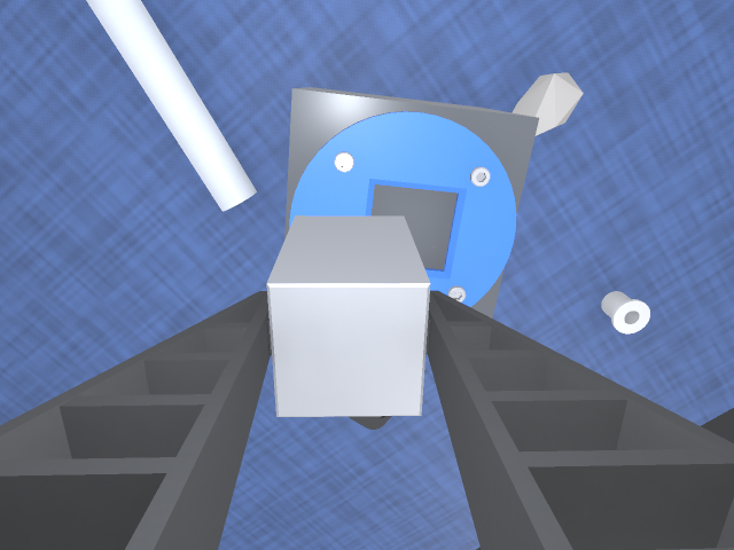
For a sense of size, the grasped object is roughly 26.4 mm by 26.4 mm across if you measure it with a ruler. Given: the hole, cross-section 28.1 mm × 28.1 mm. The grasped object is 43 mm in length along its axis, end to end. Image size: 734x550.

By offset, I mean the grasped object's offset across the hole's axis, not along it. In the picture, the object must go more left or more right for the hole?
More right
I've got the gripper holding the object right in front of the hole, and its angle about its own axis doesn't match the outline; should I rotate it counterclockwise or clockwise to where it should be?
Rotate it 6° clockwise.
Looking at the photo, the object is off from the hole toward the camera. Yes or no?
Yes
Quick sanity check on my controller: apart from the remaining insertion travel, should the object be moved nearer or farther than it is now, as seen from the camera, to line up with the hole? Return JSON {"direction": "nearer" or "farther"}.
{"direction": "farther"}
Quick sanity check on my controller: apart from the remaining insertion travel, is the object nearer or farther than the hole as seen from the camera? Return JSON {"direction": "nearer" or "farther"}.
{"direction": "nearer"}
